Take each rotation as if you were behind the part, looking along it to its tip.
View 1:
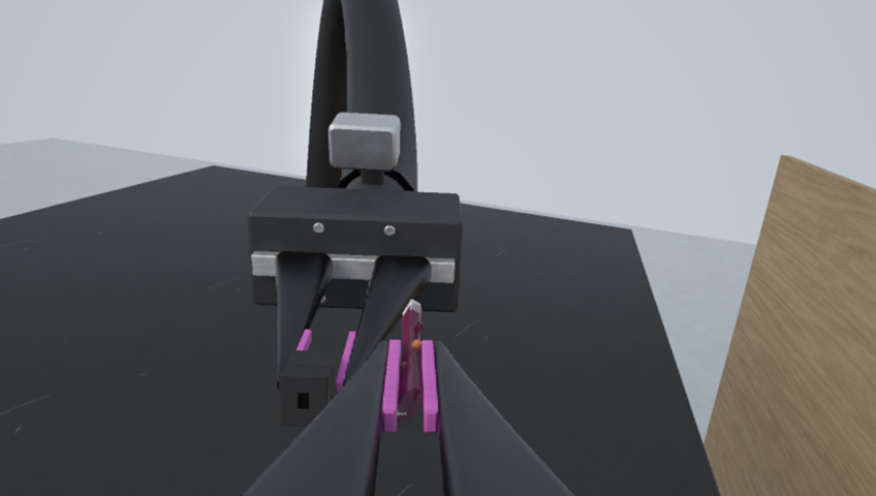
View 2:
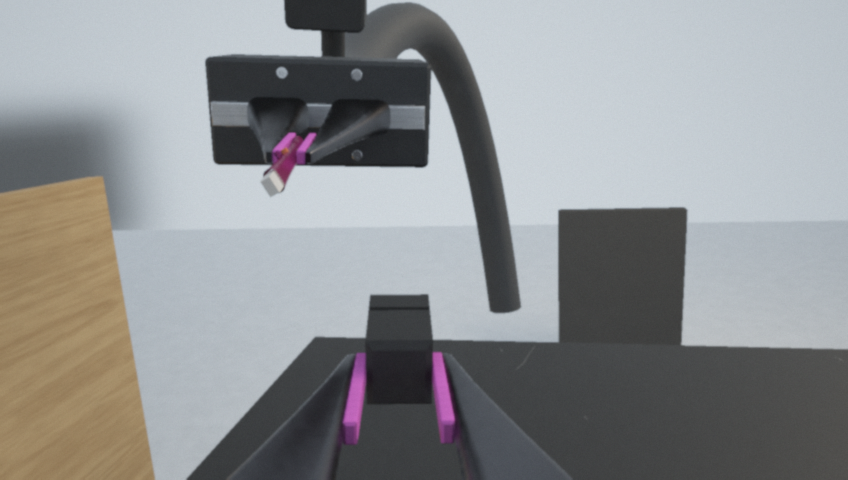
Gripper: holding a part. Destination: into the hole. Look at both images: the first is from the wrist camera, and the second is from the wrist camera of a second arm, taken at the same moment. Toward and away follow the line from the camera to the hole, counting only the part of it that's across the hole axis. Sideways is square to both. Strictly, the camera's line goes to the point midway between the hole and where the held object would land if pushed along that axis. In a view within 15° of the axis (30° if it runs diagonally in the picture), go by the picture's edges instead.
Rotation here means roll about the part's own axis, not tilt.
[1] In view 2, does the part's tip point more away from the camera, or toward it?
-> Toward
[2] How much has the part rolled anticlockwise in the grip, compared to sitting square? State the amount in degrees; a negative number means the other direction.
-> -30
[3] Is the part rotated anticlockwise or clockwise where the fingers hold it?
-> Clockwise
